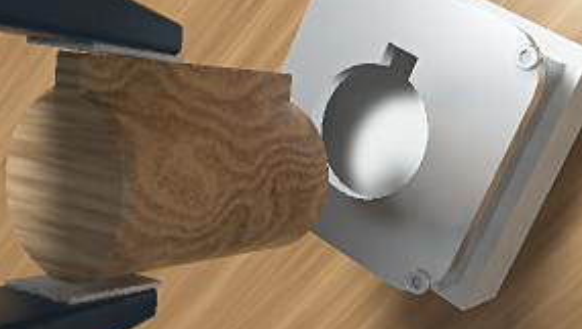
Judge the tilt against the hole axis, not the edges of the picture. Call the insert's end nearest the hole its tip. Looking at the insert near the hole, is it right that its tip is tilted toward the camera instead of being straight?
Yes
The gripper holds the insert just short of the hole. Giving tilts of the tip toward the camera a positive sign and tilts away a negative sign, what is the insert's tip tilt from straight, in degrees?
+5°
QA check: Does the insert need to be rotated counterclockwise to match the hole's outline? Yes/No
No
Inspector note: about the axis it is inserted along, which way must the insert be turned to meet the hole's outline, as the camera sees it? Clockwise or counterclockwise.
clockwise
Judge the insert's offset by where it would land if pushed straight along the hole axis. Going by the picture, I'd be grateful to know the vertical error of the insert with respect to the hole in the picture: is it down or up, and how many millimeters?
Down, 10.7 mm
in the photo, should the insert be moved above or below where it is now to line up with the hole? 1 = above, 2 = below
1
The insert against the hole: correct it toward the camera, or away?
toward the camera
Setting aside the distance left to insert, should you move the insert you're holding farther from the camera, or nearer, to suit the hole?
Nearer
